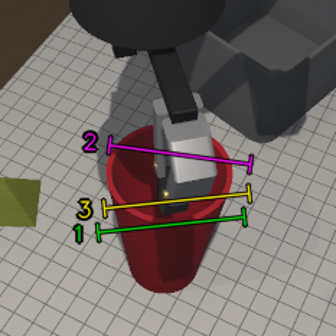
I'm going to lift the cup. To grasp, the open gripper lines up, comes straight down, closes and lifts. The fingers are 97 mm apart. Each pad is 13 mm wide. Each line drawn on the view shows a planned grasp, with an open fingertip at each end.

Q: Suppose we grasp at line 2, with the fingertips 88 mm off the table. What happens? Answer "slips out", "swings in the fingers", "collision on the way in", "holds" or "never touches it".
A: slips out
